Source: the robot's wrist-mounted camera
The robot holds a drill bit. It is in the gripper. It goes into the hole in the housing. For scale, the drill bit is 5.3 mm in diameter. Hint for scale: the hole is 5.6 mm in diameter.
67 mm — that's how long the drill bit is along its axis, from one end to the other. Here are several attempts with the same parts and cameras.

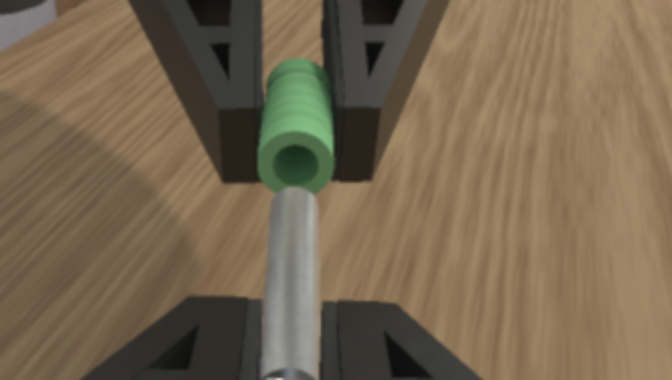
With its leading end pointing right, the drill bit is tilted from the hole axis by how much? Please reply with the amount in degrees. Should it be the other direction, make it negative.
0

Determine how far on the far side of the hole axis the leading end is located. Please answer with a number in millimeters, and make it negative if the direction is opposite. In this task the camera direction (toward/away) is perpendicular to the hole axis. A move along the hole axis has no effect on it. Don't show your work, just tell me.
-0.1

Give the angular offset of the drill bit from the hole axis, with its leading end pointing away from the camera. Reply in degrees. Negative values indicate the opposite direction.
0

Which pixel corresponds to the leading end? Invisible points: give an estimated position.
(294, 205)

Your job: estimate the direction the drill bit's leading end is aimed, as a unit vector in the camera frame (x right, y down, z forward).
[0.02, -0.35, 0.94]

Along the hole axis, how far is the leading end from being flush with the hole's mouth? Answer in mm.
9.4 mm

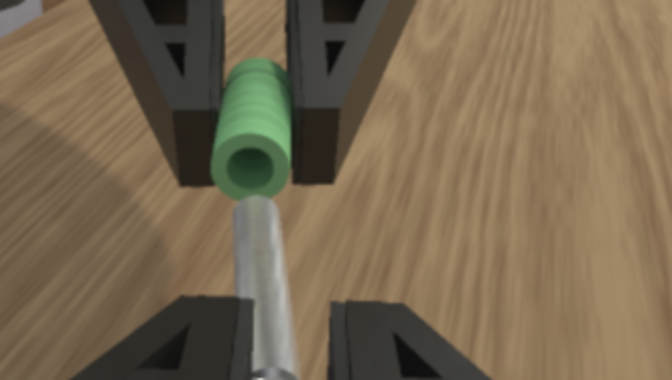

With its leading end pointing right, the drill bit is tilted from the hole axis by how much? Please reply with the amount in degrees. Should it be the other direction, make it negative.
-5

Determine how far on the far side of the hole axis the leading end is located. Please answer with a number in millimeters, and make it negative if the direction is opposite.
2.3

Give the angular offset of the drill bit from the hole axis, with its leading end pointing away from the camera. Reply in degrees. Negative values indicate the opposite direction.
3

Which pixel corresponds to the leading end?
(255, 214)

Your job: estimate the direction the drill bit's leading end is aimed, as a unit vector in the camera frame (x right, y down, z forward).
[-0.08, -0.31, 0.95]

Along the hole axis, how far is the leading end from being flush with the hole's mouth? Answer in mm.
6.1 mm

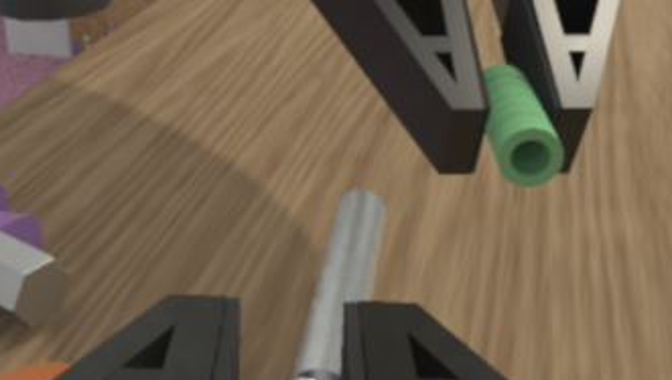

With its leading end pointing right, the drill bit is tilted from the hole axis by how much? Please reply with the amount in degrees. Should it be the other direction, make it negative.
9

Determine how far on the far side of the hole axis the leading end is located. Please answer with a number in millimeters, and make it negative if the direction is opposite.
-15.0

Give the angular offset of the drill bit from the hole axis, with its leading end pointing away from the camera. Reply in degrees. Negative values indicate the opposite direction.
3

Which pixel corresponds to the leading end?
(362, 208)

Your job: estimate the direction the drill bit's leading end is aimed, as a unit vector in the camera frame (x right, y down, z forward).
[0.18, -0.34, 0.92]

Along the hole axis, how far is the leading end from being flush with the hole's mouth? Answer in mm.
27.0 mm

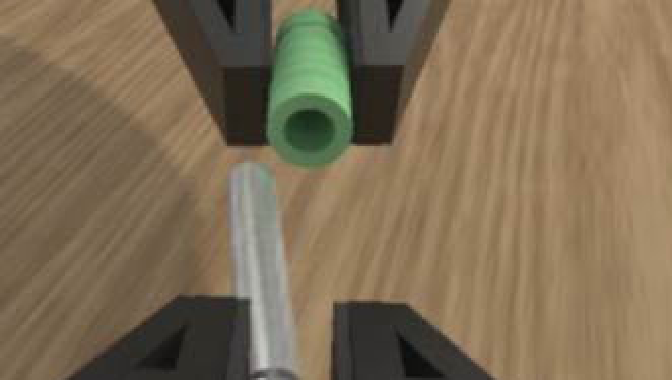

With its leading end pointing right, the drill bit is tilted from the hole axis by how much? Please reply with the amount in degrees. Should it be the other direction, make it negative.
-7

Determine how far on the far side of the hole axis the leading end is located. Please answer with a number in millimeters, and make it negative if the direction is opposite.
5.9

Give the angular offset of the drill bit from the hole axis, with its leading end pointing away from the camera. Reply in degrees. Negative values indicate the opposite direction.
-2

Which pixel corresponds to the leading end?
(250, 178)

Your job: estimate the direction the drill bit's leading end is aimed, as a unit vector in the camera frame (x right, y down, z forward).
[-0.10, -0.45, 0.89]

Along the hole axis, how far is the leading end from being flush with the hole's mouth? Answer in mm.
0.9 mm

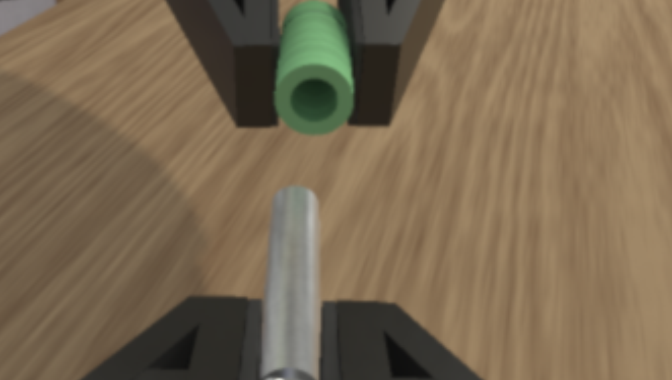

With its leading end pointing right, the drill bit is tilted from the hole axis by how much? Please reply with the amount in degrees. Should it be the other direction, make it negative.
0

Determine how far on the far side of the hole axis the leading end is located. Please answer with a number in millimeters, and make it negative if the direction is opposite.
8.4

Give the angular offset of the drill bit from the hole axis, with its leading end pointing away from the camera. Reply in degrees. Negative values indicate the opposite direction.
0

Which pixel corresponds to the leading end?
(294, 204)

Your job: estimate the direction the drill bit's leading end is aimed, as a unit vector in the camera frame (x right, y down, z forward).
[0.02, -0.35, 0.94]

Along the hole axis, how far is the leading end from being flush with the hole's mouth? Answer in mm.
9.2 mm

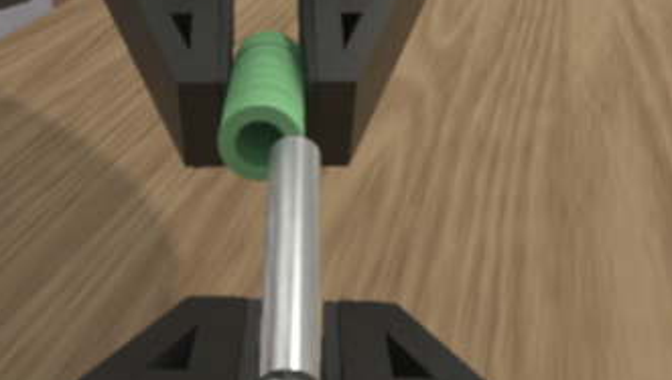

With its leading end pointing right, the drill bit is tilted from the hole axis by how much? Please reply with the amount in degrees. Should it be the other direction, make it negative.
-1

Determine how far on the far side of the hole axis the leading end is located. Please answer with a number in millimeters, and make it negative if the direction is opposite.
0.4

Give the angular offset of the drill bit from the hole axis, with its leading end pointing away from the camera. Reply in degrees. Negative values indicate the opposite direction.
-13

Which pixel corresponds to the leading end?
(294, 152)

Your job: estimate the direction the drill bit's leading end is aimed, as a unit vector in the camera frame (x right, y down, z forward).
[0.02, -0.55, 0.84]

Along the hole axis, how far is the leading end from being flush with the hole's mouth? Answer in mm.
0.6 mm

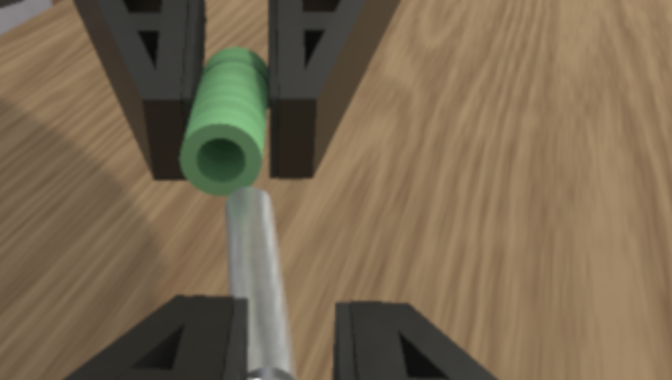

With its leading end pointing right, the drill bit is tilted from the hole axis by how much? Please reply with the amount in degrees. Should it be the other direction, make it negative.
-6

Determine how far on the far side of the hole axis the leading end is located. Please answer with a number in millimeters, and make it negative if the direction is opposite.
3.5

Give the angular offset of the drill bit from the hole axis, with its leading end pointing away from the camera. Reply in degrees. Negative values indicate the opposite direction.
1

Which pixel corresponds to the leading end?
(248, 205)

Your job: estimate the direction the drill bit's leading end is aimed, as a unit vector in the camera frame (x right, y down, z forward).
[-0.09, -0.35, 0.93]

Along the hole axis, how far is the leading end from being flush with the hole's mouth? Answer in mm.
2.7 mm

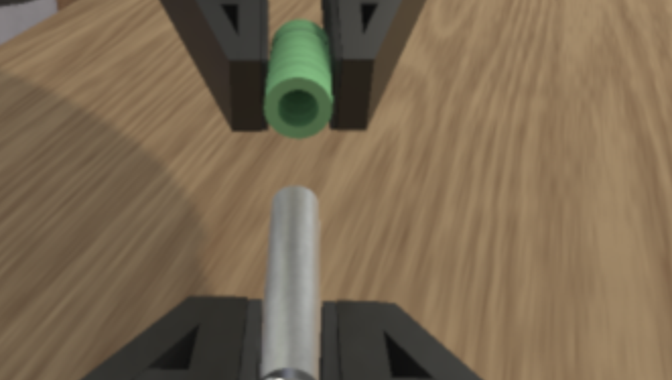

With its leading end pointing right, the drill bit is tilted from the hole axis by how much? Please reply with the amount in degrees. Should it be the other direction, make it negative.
0

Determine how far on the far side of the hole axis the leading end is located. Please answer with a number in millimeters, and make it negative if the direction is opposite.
0.0

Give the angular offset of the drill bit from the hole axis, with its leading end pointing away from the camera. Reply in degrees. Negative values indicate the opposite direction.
0

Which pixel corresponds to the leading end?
(294, 204)

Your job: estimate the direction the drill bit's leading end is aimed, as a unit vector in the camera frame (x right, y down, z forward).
[0.02, -0.35, 0.94]

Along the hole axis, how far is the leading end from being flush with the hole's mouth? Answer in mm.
24.8 mm
